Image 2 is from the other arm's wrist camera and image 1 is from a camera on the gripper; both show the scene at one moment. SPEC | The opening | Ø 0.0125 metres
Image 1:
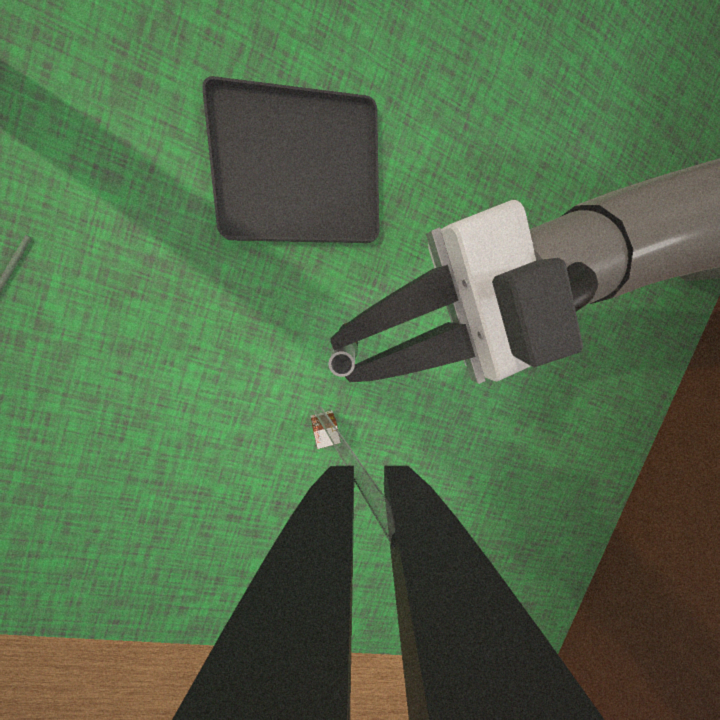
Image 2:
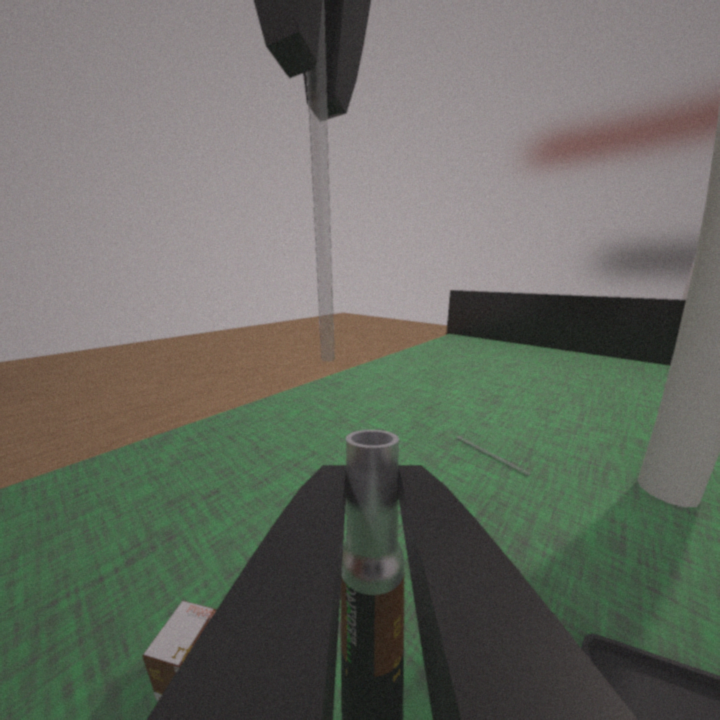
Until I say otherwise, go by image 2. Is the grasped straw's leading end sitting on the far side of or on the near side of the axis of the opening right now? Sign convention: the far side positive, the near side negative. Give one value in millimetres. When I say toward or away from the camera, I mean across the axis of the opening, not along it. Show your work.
Image 2: leading end at [327, 358], opening at [372, 437]
Image 1: leading end at [319, 411], opening at [341, 364]
Let g be the gap along the axis, d the offset away from image 2's camera, and s the offset to the right in image 2
s ≈ -14.0 mm
In image 2 it looks 26.6 mm out along the axis: 0.95 g + 0.32 d + 0.03 s = 26.6
In image 1 it looks -6.6 mm across the axis (right is positive): -0.81 d - 0.59 s = -6.6
Solving: g = 22.3 mm, d = 18.3 mm
Answer: 18.3

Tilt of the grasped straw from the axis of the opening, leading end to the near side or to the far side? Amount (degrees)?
far side, 19°

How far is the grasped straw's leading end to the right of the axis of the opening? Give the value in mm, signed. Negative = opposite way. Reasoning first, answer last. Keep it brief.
Leading end at [327, 358], opening at [372, 437]
Gap along the axis ≈ 22.2 mm
Pushed straight in, it lands at [328, 421]
Its miss has a component of 43.1 px left
Scale that way ≈ 3.07 px/mm
Offset = 43.1 / 3.07 = 14.0 mm
Answer: -14.0
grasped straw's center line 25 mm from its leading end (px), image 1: [328, 426]
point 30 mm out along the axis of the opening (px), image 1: [338, 379]
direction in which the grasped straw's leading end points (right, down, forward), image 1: [-0.31, -0.11, 0.95]
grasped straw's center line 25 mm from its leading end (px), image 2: [325, 286]
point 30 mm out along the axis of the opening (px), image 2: [372, 335]
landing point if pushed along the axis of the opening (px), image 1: [323, 396]
